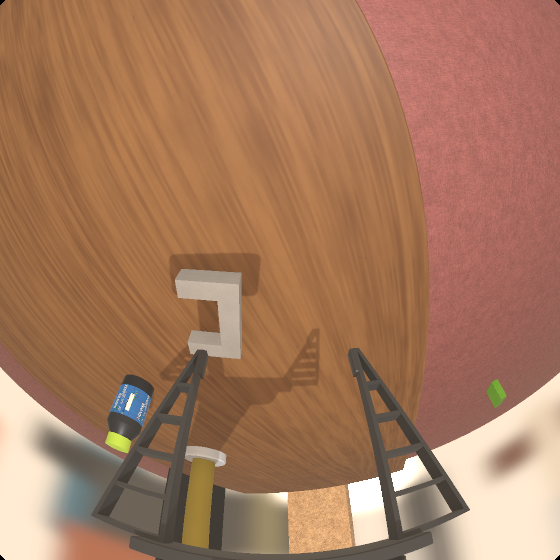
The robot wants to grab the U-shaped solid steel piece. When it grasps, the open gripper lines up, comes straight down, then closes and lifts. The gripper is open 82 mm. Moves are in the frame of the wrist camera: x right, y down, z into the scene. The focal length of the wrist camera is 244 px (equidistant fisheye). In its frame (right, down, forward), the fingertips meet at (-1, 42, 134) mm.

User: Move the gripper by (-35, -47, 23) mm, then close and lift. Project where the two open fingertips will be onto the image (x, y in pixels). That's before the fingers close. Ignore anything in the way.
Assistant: (168, 273) and (287, 272)

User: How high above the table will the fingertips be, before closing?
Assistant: 8 mm

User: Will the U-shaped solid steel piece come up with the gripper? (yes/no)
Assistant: no
